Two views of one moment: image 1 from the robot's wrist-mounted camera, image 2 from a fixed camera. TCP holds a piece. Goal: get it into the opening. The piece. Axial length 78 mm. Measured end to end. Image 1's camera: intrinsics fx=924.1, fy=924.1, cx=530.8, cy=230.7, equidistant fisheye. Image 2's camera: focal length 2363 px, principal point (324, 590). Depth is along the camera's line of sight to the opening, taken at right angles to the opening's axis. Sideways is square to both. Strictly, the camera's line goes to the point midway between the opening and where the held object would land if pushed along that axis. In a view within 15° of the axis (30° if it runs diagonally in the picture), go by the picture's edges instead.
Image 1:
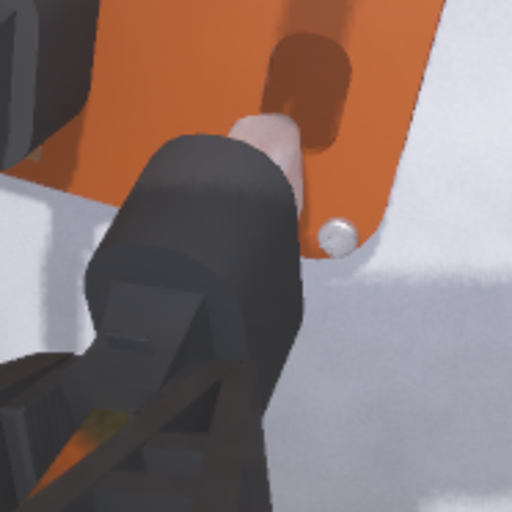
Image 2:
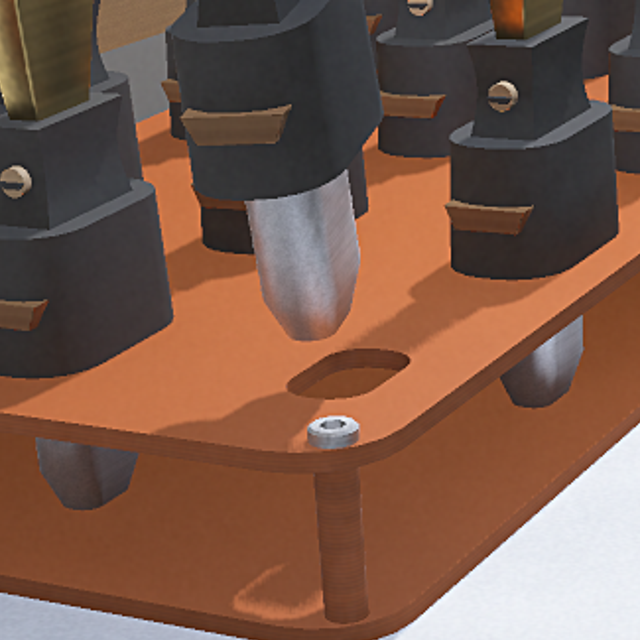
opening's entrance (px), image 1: (304, 95)
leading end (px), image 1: (278, 148)
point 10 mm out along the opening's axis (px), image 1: (286, 125)
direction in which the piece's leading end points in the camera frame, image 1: [0.06, -0.59, 0.80]
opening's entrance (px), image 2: (348, 373)
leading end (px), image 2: (319, 321)
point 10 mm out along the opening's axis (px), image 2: (342, 290)
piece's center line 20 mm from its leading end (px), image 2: (291, 156)
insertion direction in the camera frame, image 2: [0.07, 0.91, 0.42]
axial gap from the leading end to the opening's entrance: 7.6 mm
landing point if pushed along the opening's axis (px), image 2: (324, 385)
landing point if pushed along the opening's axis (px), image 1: (292, 124)
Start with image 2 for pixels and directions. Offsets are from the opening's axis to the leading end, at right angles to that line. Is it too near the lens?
Yes
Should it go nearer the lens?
No
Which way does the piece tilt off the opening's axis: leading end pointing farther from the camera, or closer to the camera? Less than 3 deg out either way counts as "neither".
farther
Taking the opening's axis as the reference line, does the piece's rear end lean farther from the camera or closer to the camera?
closer
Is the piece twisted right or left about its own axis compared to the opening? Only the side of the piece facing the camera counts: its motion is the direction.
right
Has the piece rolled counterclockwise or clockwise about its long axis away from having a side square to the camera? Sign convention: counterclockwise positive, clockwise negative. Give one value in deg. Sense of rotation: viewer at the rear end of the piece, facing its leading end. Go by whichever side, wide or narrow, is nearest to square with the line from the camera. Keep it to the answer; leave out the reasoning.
-21
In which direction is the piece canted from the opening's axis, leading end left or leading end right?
right
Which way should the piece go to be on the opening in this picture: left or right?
right
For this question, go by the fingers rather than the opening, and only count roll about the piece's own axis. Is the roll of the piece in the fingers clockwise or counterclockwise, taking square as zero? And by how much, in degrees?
6 deg clockwise
